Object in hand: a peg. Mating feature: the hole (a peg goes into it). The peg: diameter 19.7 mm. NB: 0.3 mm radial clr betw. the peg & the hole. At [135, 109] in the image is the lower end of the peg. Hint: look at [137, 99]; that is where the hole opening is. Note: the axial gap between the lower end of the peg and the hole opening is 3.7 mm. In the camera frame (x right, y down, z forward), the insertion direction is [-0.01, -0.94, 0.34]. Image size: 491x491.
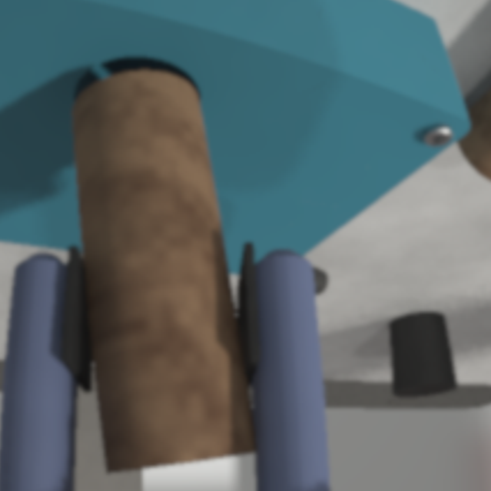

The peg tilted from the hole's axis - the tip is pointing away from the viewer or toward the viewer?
toward
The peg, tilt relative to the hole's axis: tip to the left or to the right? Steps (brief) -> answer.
Tip at [135, 109]
50 mm back along its center line: [179, 443]
If it were straight, that would be at [126, 444]
The difference has a component of 54.6 px to the right
At about 7.98 px/mm, that's 54.6 / 7.98 = 6.8 mm
Its back end leans asin(6.8 / 50) = 8° that way, so its tip points to the left
Final answer: left
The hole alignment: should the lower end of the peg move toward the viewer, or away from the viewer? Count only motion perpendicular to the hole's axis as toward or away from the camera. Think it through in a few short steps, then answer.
Tip at [135, 109], hole at [137, 99]
Gap along the axis ≈ 3.7 mm
Pushed straight in, it lands at [136, 91]
Its miss has a component of 7.3 px toward the viewer
Scale that way ≈ 3.97 px/mm
Offset = 7.3 / 3.97 = 1.8 mm
Final answer: away
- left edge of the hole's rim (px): [74, 97]
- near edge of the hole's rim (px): [139, 56]
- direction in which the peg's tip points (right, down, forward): [-0.14, -0.95, 0.26]
